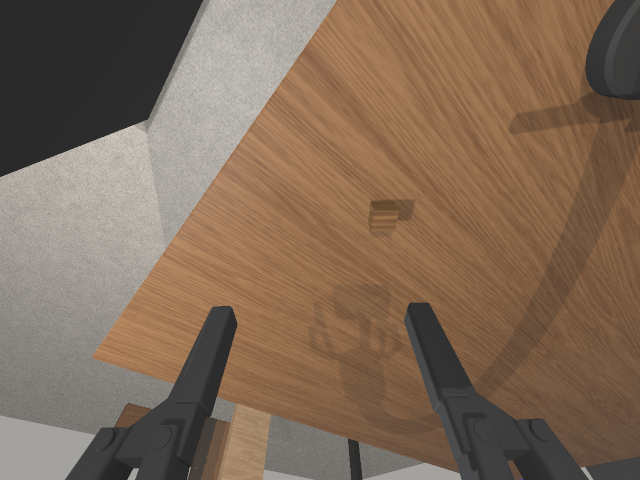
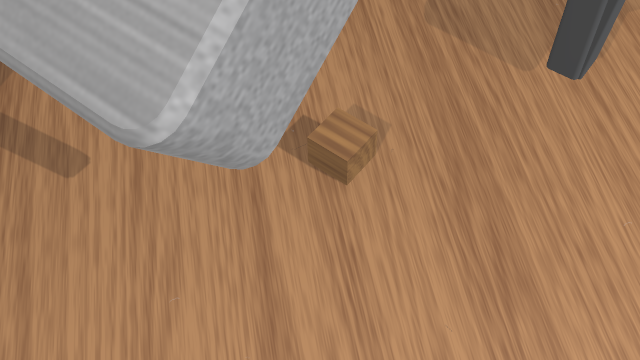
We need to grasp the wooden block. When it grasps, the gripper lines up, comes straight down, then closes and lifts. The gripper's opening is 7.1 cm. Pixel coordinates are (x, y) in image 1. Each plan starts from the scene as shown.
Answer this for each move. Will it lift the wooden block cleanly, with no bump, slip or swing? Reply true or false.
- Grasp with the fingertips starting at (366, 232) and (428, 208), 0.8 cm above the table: false
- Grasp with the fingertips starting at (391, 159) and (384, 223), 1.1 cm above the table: false
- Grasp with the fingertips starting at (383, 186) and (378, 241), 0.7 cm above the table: true
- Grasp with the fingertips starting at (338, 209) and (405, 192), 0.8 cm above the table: false
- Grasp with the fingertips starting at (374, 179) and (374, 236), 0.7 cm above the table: true
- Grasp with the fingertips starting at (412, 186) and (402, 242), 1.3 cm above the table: false
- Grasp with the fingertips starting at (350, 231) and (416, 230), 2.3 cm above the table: false
